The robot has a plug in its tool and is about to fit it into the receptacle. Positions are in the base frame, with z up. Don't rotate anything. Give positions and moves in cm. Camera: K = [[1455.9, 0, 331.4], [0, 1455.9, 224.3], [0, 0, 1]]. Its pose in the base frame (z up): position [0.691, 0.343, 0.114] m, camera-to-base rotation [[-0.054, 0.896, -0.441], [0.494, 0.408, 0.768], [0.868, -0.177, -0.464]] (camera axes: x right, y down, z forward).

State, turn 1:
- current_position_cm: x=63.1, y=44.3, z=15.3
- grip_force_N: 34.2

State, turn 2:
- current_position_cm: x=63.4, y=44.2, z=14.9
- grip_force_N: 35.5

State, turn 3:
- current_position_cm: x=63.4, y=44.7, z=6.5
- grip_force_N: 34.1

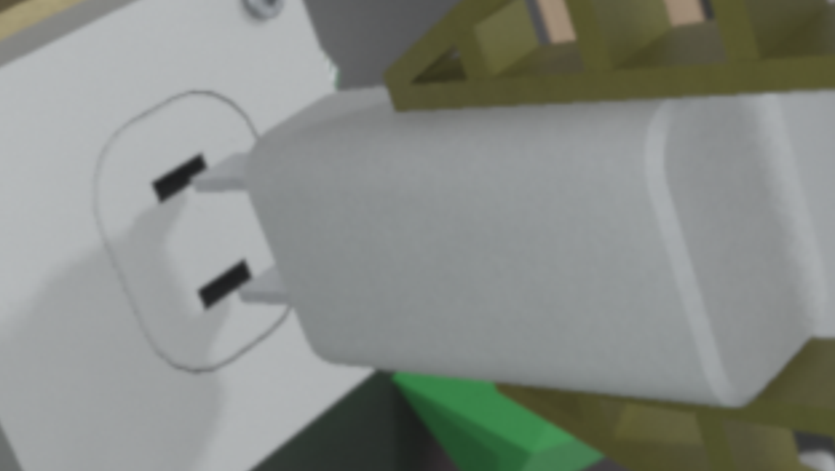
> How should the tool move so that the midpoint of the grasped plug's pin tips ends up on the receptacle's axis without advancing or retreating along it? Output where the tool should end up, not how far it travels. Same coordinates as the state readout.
x=63.4, y=44.7, z=6.5
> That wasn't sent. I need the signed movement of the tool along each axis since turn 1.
x=0.3, y=0.4, z=-8.8
